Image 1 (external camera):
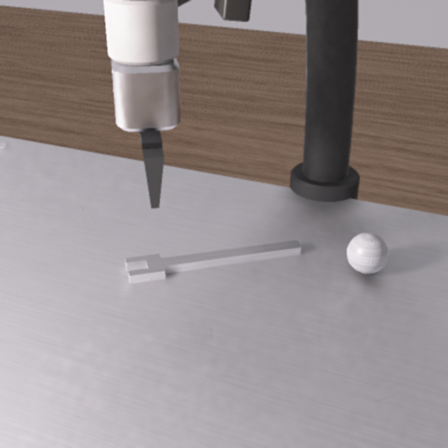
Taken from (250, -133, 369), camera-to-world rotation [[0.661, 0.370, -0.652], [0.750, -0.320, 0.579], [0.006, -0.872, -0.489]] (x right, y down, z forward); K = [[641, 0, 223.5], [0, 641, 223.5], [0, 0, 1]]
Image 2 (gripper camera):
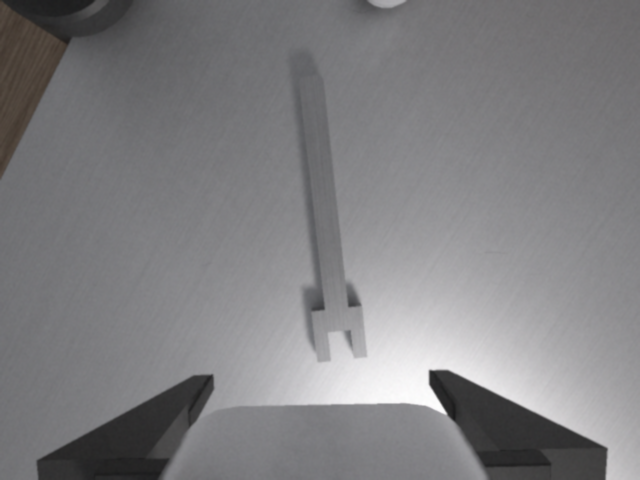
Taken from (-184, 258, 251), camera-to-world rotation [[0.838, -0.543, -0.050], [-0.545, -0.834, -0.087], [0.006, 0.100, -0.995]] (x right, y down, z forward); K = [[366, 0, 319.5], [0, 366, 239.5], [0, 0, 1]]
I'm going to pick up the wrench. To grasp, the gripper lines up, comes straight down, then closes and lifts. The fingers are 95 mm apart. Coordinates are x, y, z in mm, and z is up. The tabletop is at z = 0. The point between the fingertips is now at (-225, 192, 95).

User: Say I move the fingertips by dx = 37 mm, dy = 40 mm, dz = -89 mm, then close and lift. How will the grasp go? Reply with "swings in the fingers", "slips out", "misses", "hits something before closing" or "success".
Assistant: success

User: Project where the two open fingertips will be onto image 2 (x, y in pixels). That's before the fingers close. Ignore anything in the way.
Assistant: (262, 240) and (403, 237)

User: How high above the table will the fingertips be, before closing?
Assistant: 6 mm

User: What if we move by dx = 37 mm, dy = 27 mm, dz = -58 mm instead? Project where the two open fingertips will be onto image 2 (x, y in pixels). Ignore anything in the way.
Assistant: (267, 263) and (428, 260)

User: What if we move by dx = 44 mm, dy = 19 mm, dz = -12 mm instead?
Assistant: (275, 286) and (479, 281)
